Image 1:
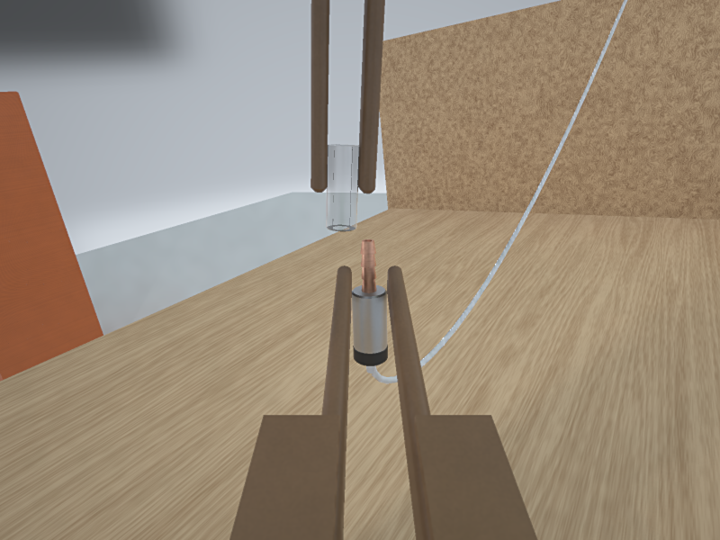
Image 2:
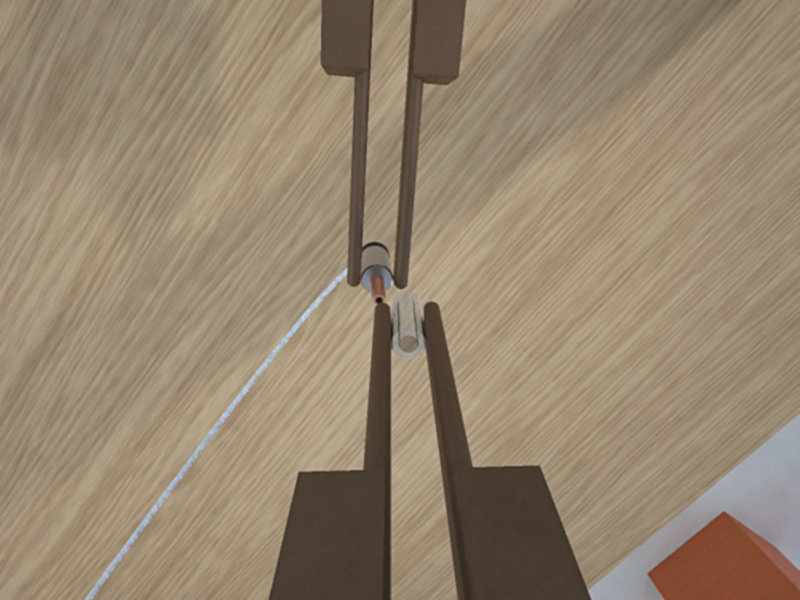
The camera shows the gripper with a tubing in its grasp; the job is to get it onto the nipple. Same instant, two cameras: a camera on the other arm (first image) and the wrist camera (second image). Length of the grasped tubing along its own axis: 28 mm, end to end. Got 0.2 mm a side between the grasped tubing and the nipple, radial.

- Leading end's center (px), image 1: [341, 228]
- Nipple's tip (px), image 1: [367, 240]
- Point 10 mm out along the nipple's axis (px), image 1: [367, 213]
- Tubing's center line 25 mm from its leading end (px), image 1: [343, 154]
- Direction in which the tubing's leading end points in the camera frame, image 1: [-0.04, 0.94, 0.33]
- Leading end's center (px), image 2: [405, 304]
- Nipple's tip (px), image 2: [379, 300]
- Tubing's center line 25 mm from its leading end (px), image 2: [408, 339]
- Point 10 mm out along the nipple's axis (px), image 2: [380, 312]
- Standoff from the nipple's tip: 5.2 mm
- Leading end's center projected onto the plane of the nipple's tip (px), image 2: [404, 298]
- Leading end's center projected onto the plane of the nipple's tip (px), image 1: [341, 242]
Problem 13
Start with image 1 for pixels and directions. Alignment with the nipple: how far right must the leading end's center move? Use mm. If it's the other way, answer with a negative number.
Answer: +9.3
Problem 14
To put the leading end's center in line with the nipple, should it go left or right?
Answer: Right
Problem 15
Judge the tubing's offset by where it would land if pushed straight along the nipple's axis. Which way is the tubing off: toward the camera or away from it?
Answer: Toward the camera, 1.1 mm.
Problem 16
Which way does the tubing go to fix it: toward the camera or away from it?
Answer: Away from the camera, 1.1 mm.
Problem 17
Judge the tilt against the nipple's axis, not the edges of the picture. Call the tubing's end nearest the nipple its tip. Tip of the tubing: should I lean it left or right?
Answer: Right.
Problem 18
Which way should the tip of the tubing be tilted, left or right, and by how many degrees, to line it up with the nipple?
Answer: Right, 4 degrees
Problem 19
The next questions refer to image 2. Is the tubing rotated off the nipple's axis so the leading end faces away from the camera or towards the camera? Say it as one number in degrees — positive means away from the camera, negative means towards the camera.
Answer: +1
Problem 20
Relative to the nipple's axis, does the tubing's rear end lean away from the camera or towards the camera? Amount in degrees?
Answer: Towards, 1°
